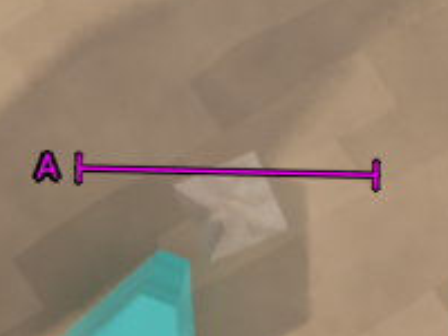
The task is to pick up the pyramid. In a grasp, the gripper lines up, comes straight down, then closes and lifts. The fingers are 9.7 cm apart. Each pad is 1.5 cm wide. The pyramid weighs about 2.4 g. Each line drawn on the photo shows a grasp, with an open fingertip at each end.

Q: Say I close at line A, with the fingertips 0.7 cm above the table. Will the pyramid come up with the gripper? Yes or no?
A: No
